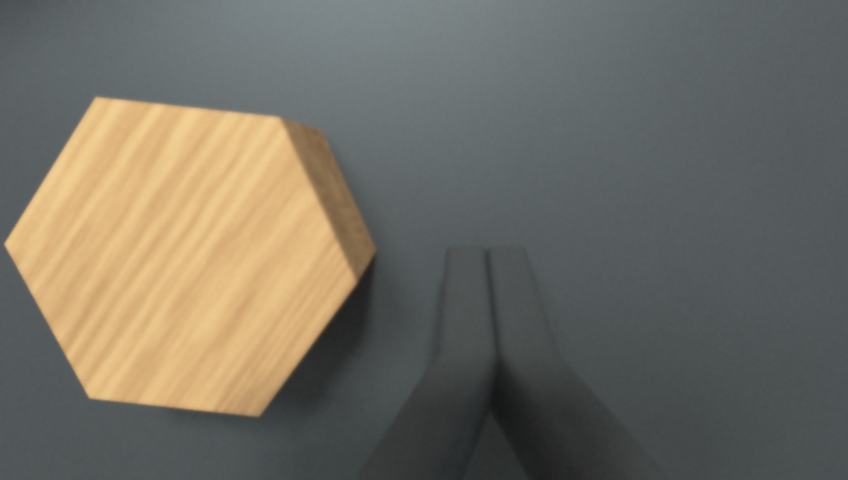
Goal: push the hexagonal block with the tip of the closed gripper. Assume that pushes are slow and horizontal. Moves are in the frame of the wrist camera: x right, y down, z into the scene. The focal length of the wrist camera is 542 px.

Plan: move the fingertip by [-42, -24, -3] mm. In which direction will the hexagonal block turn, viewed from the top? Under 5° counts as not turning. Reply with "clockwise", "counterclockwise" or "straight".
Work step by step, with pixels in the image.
The push goes from [483, 281] to [257, 154].
In the image, it goes mostly left.
The center of mass is at [219, 247]. Projected to the push's height, it's at [229, 243].
The push's line passes above the center of mass.
Pushing left, above the center of mass, turns it counterclockwise.
Answer: counterclockwise
